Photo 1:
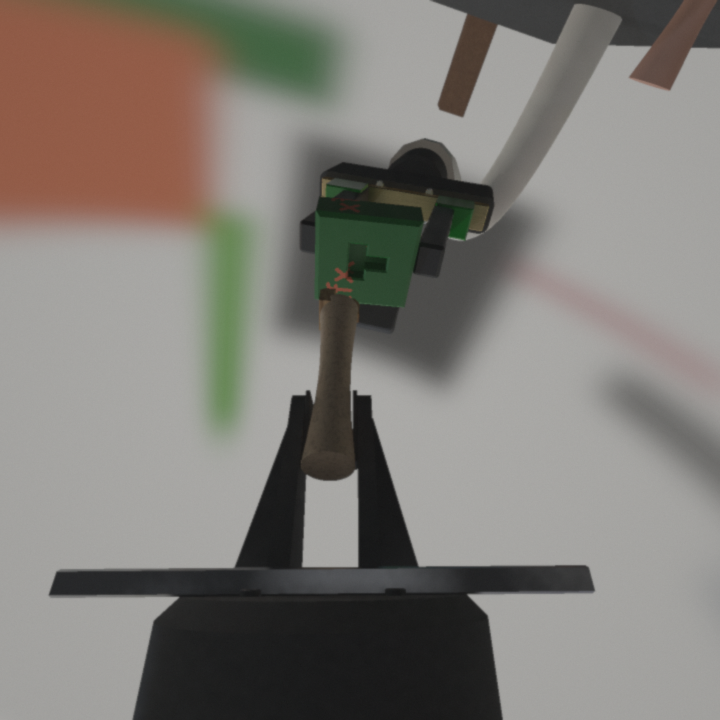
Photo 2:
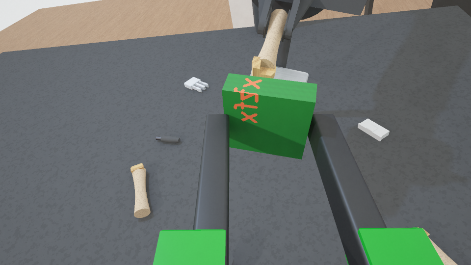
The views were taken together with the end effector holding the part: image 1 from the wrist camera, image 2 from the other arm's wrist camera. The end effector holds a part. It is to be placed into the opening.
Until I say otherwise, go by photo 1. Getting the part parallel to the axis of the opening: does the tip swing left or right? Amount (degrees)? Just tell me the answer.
1° right
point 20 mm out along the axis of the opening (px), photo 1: (367, 288)
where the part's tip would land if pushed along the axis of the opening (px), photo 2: (253, 106)
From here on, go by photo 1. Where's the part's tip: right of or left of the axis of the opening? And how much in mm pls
11.1 mm left
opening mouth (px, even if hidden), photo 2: (271, 110)
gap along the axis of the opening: 29.6 mm
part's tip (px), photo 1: (340, 300)
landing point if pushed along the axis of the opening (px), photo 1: (343, 262)
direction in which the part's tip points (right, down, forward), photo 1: [0.01, -0.74, 0.67]
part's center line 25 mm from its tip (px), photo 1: (336, 344)
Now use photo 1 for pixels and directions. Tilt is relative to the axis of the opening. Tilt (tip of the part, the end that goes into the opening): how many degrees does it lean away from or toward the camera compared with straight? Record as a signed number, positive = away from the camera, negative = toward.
-2°
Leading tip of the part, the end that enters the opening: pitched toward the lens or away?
Toward the lens
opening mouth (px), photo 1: (367, 263)
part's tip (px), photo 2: (261, 76)
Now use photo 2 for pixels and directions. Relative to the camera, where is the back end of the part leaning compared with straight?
Toward the camera
